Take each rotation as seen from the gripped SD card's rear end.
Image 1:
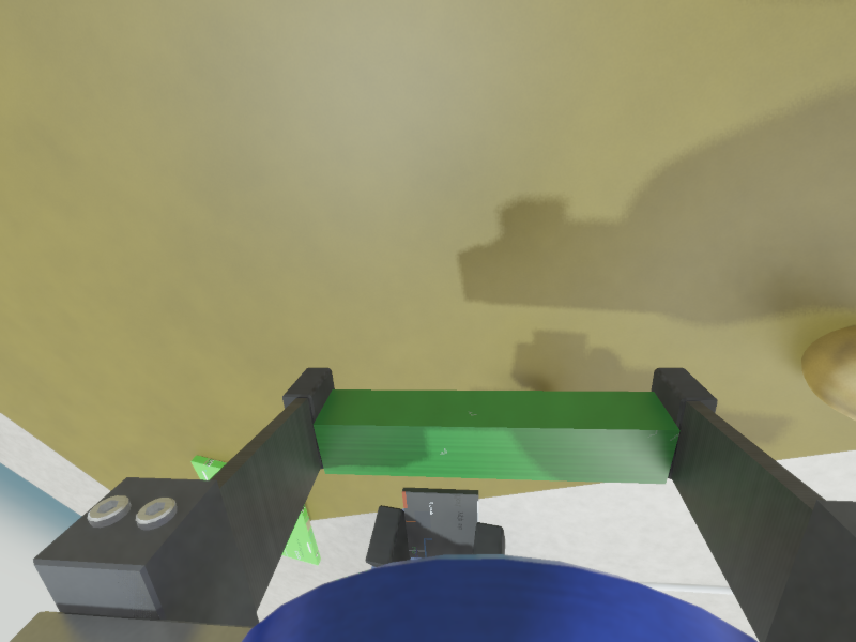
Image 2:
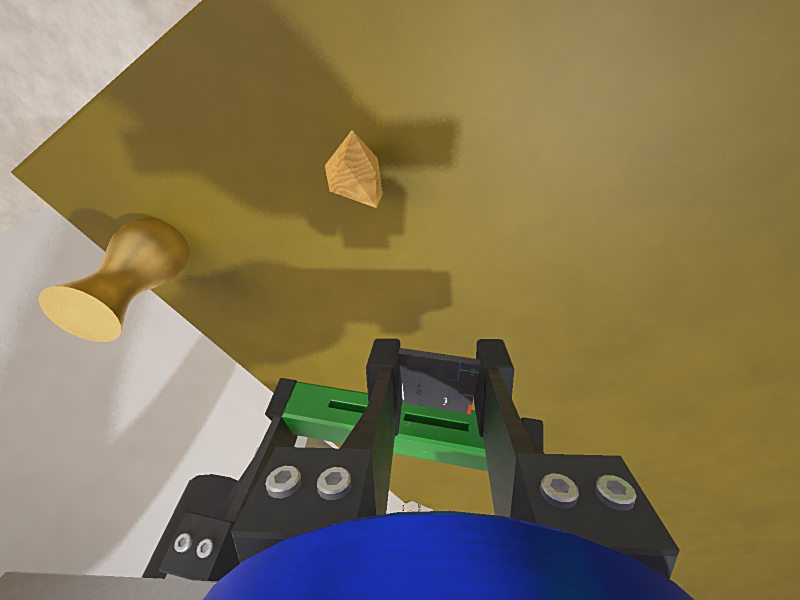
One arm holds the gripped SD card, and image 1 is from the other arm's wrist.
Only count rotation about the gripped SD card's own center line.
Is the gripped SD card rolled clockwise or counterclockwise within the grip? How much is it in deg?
Clockwise, 9 deg
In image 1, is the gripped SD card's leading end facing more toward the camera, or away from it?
Toward
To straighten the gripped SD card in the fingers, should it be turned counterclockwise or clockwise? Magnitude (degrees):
Counterclockwise, 9 deg
